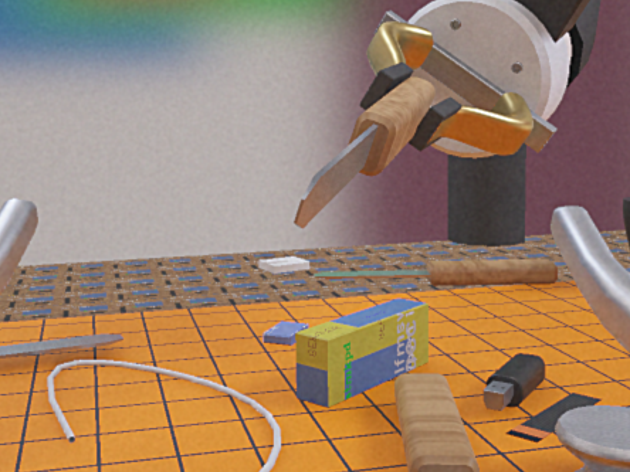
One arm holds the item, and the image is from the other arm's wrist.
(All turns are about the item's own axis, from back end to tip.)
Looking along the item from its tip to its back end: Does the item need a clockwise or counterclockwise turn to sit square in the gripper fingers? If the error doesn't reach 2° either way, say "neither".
Clockwise
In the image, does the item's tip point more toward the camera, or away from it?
Toward
